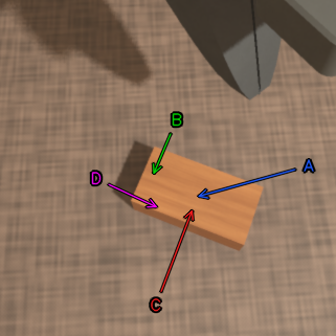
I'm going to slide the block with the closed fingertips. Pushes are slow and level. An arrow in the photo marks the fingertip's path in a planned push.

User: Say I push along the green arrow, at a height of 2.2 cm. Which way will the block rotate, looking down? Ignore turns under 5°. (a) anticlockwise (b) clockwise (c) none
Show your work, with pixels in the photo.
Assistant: The push goes from (170, 133) to (154, 172).
In the photo, it goes mostly down.
The center of mass is at (196, 198).
The push's line passes left of the center of mass.
Pushing down, left of the center of mass, turns it counterclockwise.
Answer: a
